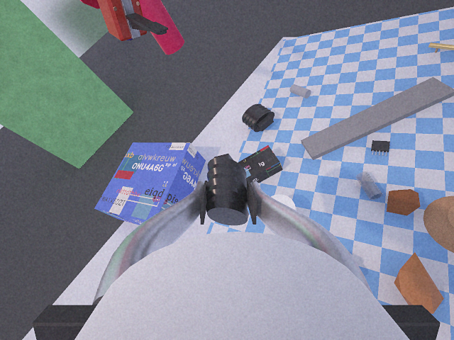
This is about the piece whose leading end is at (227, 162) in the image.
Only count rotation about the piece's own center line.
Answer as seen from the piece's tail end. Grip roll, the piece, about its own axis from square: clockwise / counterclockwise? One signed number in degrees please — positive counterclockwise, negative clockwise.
24
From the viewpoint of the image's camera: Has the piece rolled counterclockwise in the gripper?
yes
